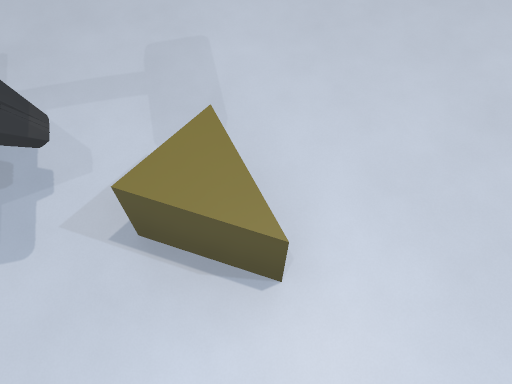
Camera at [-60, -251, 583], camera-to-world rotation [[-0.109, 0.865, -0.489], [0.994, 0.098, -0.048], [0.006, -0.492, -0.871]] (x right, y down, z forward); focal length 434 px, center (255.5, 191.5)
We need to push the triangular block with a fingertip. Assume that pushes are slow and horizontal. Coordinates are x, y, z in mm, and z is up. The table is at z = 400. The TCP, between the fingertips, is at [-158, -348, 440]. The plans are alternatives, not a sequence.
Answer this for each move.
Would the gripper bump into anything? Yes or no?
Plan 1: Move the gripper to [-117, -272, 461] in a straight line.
No
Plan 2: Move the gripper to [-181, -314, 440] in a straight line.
No
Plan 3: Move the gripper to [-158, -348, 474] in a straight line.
No
